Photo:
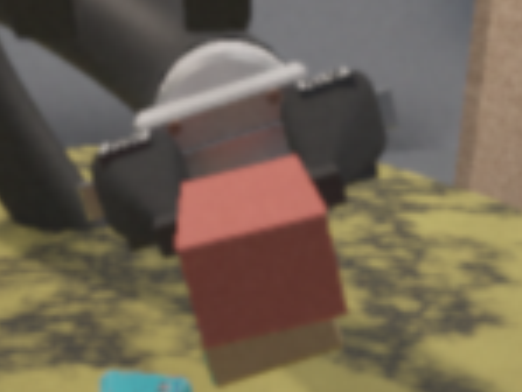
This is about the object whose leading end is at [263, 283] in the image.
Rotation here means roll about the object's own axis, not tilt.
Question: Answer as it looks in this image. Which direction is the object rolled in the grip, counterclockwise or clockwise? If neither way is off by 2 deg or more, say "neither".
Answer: Clockwise
